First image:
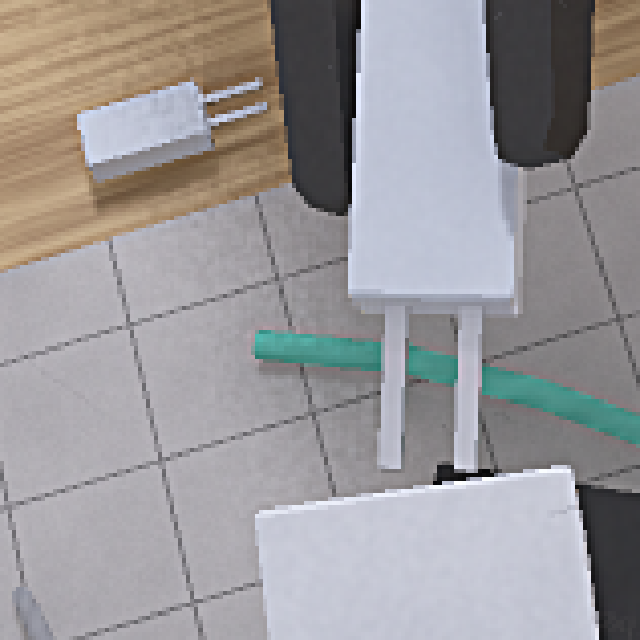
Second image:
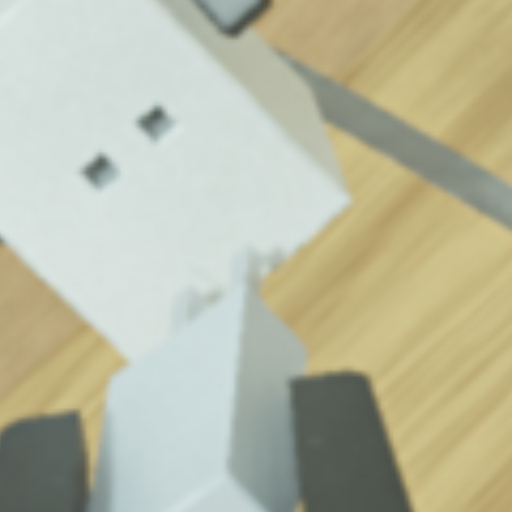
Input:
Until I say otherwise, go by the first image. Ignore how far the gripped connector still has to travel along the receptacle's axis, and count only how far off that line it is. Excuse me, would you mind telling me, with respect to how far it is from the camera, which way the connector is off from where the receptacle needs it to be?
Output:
Too far from the camera
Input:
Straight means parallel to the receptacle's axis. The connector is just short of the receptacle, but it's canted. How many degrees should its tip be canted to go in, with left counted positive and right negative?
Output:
-10.0°
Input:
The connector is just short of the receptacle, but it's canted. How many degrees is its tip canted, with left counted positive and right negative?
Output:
+10.0°
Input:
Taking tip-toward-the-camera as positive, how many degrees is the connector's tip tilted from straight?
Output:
-2.6 degrees
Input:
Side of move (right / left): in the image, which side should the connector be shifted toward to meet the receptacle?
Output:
Left
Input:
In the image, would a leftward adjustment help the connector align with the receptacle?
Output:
Yes
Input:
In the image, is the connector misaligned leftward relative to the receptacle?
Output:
No
